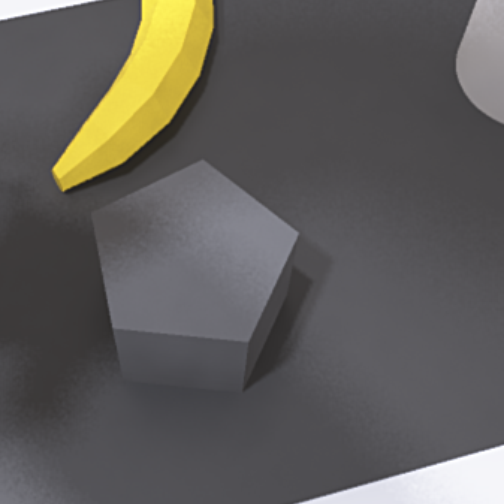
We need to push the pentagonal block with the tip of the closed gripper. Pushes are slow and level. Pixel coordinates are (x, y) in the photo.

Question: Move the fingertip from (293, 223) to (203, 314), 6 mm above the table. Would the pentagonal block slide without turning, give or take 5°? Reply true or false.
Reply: false
